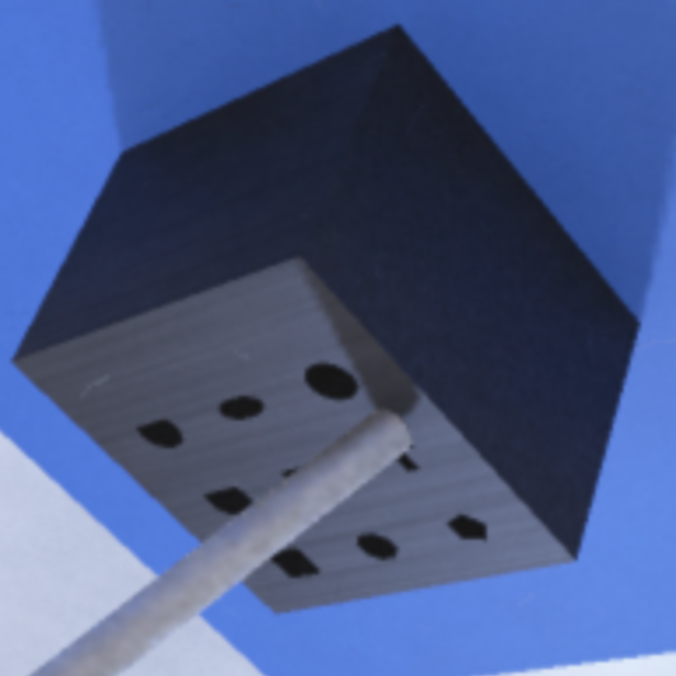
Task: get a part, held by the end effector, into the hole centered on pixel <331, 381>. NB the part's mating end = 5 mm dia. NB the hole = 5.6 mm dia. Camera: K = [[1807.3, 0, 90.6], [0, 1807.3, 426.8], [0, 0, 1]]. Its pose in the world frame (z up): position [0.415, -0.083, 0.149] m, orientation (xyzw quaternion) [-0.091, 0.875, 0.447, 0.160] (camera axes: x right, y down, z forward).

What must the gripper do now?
Swing the part's back end 28 deg right and 4 deg to the near side, pivoting on its tip. Shift the part 0.0074 m left and 0.0016 m to the near side. Then slide it straight in.
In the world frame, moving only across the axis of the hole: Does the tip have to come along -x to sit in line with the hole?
No
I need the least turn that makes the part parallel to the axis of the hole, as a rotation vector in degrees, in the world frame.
[1, -28, 0]
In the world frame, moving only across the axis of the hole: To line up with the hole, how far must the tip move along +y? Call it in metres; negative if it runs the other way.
-0.0021
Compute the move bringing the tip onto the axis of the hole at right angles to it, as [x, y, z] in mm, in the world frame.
[7.3, -2.1, 0.0]
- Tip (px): (395, 427)
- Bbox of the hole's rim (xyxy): [304, 362, 358, 400]
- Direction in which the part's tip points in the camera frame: [0.76, -0.54, 0.37]
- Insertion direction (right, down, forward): [0.36, -0.75, 0.55]
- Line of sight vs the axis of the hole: 52 deg
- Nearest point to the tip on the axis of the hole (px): (327, 392)
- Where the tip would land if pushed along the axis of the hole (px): (398, 416)
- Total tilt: 28 deg
